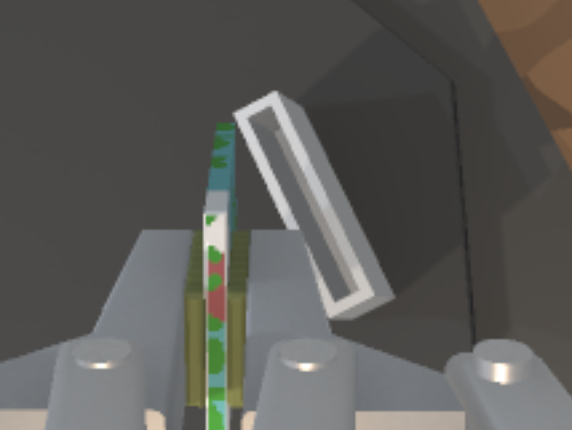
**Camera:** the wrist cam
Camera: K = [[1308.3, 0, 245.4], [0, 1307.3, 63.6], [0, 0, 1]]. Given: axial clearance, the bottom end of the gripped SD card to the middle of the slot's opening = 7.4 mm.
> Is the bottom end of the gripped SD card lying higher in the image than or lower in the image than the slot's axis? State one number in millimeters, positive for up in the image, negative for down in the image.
-4.7
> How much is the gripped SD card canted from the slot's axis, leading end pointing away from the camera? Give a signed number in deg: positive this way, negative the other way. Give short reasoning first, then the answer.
Leading end at (227, 219)
30 mm back along its center line: (217, 325)
If it were straight, that would be at (134, 196)
The difference has a component of 104.6 px towards the camera
At about 9.8 px/mm, that's 104.6 / 9.8 = 10.7 mm
Its tail end leans asin(10.7 / 30) = 21° that way, so its leading end points away from the camera
So: 21
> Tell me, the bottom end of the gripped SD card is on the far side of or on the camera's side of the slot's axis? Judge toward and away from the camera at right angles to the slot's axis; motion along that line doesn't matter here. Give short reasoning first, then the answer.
Leading end at (227, 219), slot at (302, 201)
Gap along the axis ≈ 7.4 mm
Pushed straight in, it lands at (244, 224)
Its miss has a component of 48.1 px away from the camera
Scale that way ≈ 7.83 px/mm
Offset = 48.1 / 7.83 = 6.1 mm
So: Far side
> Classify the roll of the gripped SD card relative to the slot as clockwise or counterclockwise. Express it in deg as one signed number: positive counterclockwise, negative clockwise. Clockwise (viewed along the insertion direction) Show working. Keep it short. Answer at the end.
Across its leading end, its midline runs from (218, 219) to (236, 219)
Matched to the slot, that would run from (219, 223) to (234, 215)
So it's rolled about 29° clockwise
So: -29
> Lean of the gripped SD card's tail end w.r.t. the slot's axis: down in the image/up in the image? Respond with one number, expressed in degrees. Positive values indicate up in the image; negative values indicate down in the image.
-18
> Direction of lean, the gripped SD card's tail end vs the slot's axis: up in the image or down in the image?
Down
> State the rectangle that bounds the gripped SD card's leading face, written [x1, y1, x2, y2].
[217, 121, 236, 314]
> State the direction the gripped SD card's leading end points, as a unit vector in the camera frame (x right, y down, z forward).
[0.02, -0.22, 0.97]
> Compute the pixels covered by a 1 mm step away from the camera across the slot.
7.9
